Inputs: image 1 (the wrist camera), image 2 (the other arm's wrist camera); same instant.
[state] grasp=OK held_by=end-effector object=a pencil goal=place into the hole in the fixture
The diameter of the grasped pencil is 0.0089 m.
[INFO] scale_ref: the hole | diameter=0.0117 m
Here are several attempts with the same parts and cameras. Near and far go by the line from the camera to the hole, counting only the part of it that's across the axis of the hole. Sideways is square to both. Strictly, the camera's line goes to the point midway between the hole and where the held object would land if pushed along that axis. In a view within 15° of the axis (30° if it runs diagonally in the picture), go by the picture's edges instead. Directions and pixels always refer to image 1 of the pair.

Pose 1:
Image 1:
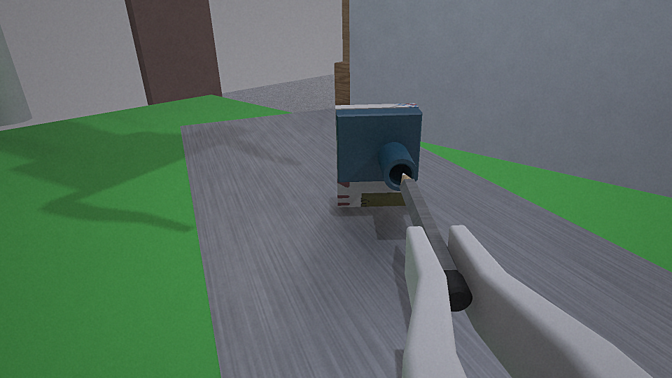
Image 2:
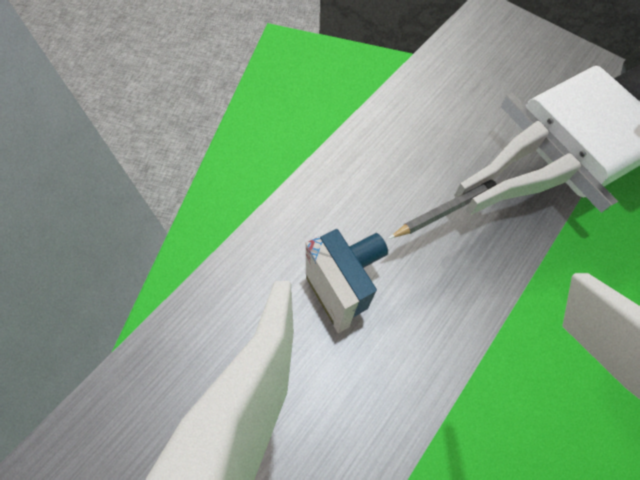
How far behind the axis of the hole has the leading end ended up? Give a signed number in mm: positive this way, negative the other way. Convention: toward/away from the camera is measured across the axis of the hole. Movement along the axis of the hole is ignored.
-2.7
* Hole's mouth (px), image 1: (400, 175)
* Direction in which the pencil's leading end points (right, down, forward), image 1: [0.00, -0.41, 0.91]

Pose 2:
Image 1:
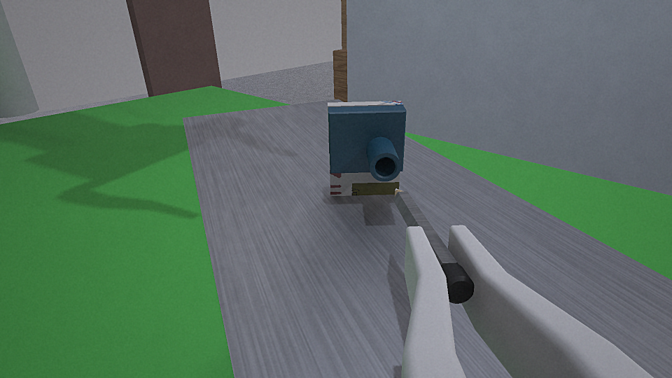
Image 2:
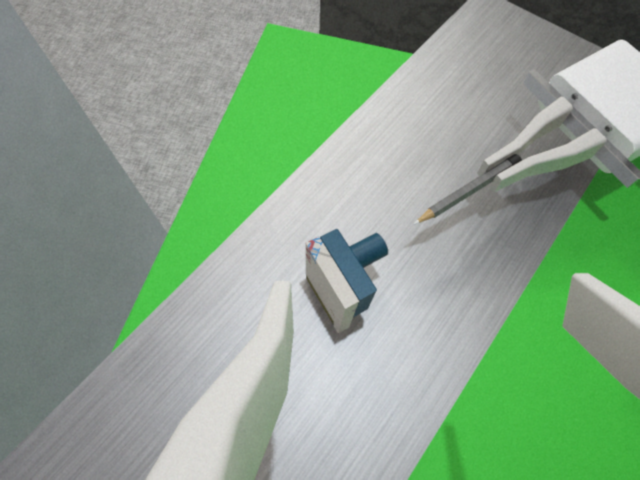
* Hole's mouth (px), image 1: (385, 167)
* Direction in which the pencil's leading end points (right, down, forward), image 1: [-0.04, -0.30, 0.95]

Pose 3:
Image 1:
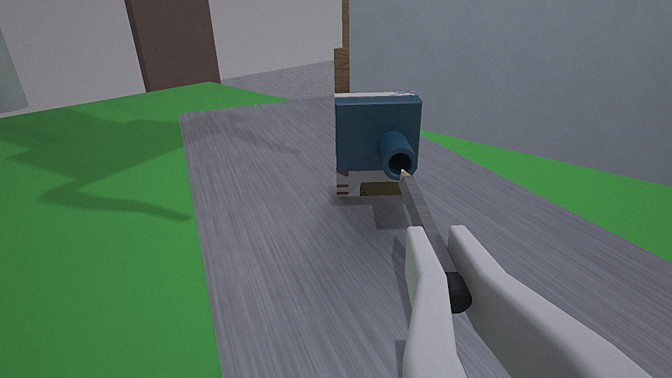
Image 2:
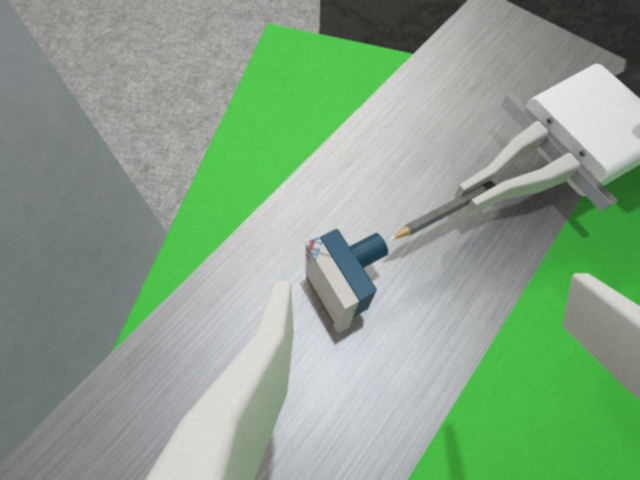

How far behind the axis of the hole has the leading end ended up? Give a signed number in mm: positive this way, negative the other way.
0.0
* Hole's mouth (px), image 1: (400, 164)
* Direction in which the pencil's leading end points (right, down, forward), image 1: [-0.01, -0.44, 0.90]

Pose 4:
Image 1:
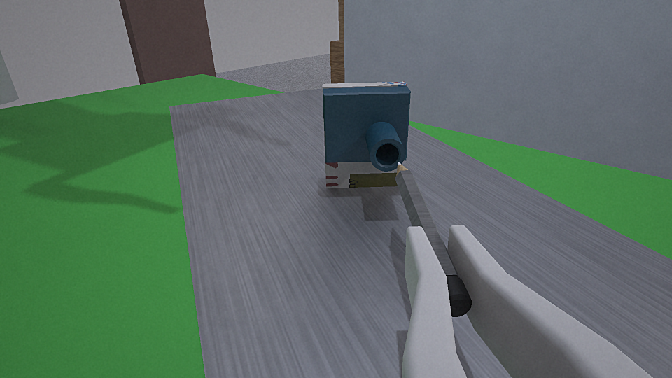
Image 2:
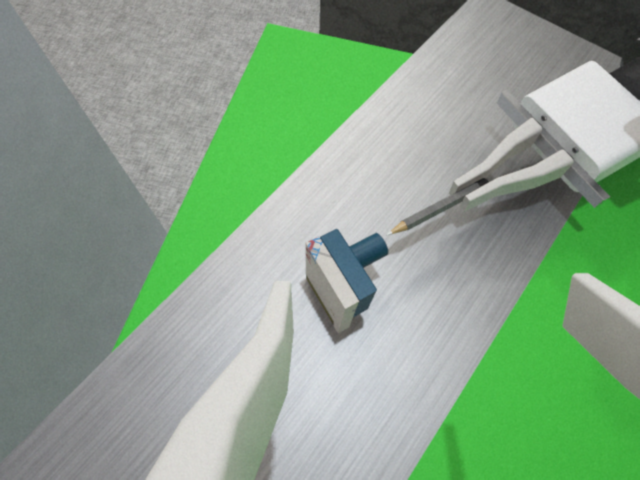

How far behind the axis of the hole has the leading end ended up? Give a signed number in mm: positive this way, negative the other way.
2.7
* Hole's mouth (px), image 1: (387, 155)
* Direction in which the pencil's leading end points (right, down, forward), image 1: [-0.04, -0.49, 0.87]
